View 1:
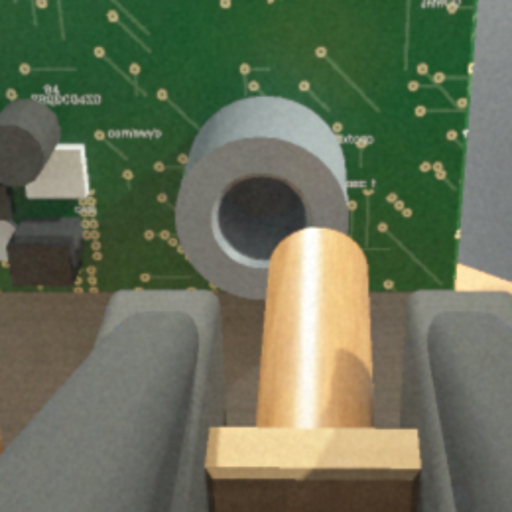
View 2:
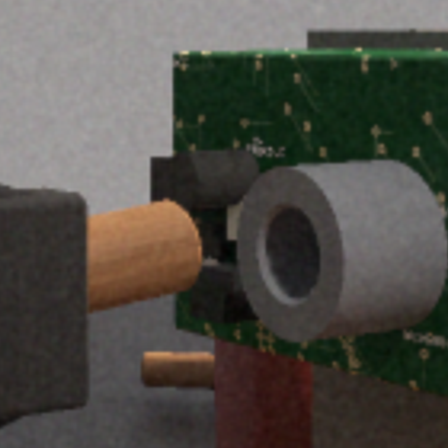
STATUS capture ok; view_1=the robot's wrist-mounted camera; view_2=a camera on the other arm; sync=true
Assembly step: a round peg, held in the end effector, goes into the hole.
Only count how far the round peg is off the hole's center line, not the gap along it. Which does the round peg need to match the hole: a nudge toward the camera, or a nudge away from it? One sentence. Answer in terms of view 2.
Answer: It needs a nudge away from the camera.

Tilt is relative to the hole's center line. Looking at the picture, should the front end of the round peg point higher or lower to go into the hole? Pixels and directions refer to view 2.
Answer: lower

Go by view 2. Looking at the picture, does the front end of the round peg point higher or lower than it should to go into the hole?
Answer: higher

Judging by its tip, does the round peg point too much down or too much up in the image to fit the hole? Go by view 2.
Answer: up

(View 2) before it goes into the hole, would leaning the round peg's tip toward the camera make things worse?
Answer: yes

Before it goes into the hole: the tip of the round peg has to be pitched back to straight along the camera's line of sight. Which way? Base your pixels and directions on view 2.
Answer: Away from the lens

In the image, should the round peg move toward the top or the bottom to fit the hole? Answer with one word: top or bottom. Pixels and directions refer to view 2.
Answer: bottom

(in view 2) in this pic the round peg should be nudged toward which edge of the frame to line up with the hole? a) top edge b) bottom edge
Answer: b

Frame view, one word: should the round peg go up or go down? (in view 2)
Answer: down
